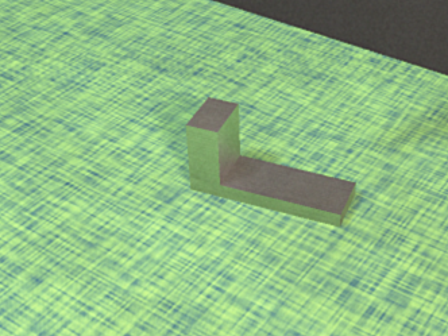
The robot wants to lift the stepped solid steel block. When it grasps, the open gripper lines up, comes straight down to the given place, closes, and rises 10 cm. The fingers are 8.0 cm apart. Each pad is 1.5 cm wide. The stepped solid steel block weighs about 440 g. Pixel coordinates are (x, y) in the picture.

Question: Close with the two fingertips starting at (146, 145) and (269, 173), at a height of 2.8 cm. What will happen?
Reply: It's held firmly, and lifts cleanly.
